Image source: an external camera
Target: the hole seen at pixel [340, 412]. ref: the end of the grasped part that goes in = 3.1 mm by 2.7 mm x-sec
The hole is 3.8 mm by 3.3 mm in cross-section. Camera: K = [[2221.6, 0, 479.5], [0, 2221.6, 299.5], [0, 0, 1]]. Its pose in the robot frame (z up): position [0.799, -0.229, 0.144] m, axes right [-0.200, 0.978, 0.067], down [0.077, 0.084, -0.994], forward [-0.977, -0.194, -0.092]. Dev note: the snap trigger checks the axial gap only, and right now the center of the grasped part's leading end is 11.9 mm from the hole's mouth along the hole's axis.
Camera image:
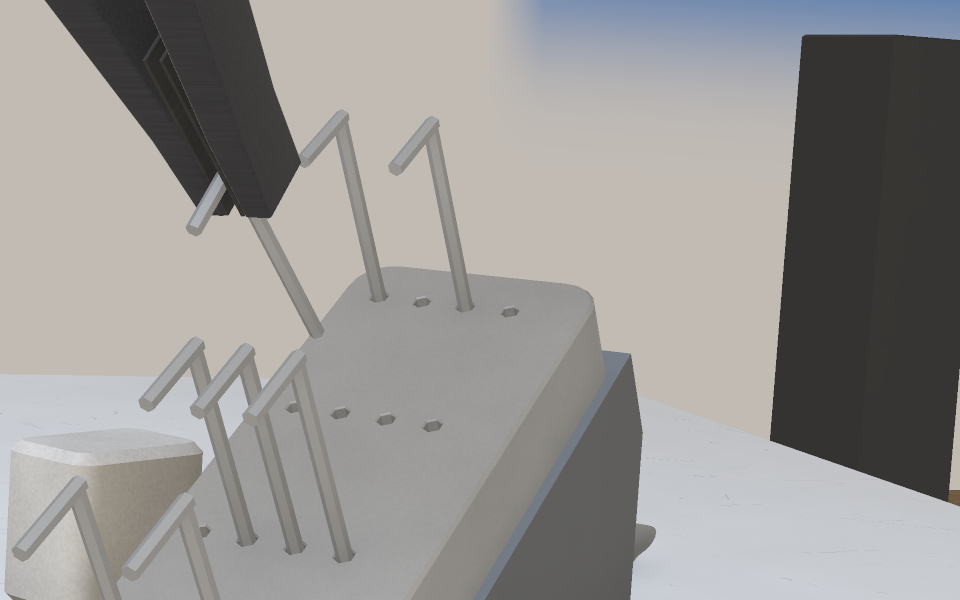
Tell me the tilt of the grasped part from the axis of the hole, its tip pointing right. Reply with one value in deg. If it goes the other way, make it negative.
10
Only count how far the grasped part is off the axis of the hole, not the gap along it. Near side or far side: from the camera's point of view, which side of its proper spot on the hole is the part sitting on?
Far side
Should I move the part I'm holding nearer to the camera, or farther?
I should move it nearer.
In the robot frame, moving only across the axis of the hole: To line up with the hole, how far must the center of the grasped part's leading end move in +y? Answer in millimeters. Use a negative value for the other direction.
5.0
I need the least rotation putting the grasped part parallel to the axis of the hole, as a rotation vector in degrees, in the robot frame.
[-6, -13, 1]
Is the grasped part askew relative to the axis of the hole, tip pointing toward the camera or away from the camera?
Away
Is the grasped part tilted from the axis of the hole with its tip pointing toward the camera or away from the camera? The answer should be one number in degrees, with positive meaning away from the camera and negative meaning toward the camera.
10
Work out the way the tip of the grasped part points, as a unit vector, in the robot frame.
[-0.68, 0.21, -0.71]
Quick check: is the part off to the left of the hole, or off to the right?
It's off to the left.
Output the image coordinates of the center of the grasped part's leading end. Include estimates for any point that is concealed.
(317, 333)
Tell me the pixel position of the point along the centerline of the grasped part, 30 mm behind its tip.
(263, 229)
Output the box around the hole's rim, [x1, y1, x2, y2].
[331, 407, 349, 418]
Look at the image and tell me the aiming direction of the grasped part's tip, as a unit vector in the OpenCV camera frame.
[0.29, 0.67, 0.68]
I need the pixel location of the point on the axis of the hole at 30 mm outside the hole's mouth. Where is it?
(309, 287)
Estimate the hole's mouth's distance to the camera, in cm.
44.0 cm
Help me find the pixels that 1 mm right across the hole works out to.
5.1
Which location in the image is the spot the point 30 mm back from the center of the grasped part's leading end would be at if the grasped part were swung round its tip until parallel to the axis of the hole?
(286, 206)
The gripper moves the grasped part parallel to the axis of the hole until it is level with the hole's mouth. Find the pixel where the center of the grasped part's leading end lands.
(329, 382)
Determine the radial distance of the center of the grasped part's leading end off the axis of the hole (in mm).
11.3 mm
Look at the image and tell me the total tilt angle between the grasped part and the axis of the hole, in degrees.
14°
